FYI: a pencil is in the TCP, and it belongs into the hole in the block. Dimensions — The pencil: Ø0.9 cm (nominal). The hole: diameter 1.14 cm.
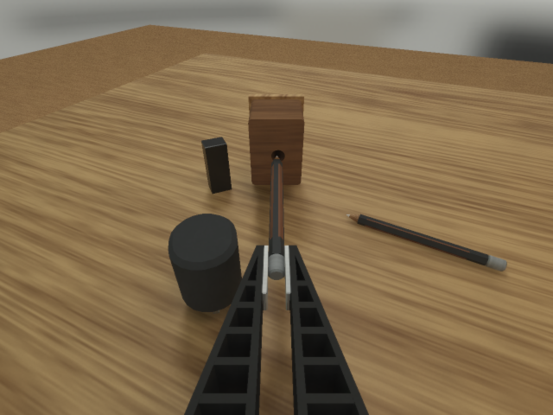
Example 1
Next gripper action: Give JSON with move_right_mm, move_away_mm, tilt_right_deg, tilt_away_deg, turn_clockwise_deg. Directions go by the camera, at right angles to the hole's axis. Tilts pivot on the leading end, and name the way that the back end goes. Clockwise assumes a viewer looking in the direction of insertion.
{"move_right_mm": 1.0, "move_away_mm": 0.6, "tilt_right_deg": 0, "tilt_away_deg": 0, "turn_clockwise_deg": 0}
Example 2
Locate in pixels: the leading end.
(276, 156)
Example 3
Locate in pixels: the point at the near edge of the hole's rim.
(278, 150)
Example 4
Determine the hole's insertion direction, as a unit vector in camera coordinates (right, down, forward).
[0.00, -0.63, 0.77]
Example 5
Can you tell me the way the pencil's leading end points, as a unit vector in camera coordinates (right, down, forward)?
[0.00, -0.63, 0.77]
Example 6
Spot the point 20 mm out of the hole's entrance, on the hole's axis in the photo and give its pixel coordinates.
(278, 169)
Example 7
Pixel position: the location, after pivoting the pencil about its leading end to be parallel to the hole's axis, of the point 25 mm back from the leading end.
(276, 173)
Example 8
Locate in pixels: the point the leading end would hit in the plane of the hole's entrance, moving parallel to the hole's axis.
(276, 155)
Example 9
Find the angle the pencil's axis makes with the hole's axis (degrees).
0
